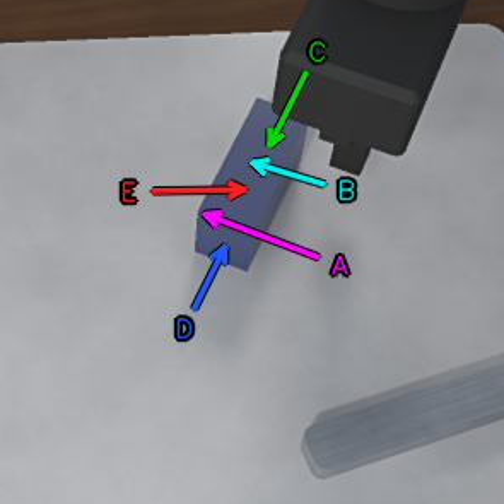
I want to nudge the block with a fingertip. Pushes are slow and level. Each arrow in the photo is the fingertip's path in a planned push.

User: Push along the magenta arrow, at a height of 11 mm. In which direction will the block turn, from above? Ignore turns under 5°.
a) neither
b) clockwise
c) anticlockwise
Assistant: b
